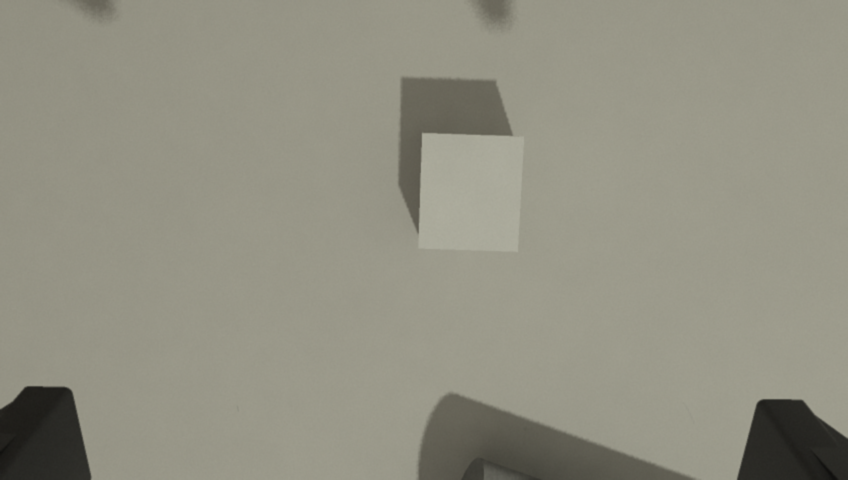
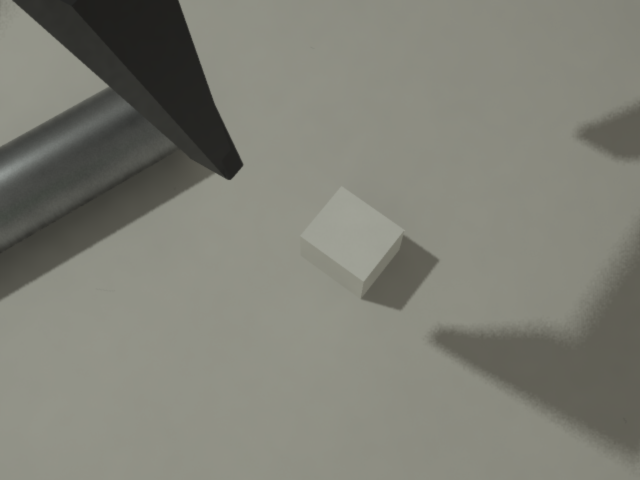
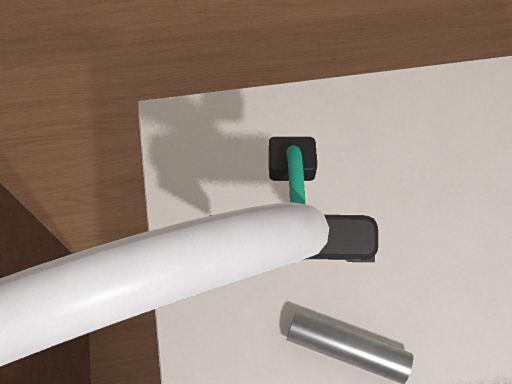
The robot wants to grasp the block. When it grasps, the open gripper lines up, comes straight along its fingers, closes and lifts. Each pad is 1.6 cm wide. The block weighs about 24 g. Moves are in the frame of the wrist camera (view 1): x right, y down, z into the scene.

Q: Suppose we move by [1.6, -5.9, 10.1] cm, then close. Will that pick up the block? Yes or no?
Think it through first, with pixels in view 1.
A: Open fingertips: [298, 150] and [646, 157]
Their height above the table: 2.0 cm
Way in: clear.
The fingers overlap it by 0.8 cm from their tips.
Width at the pads: 2.9 cm
Once gripped, the pads press on it head-on.
Weight: about 24 g
Center of mass: [467, 189]
The pads can hold that.
Answer: Yes

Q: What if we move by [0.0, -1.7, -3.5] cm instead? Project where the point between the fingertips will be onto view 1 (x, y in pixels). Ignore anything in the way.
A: [411, 381]

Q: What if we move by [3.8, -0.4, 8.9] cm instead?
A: [551, 338]

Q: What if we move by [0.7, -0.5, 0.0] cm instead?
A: [456, 407]

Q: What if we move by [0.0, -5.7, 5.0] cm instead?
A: [417, 133]

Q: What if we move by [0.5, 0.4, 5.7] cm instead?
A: [439, 391]

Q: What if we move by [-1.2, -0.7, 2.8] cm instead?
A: [357, 367]
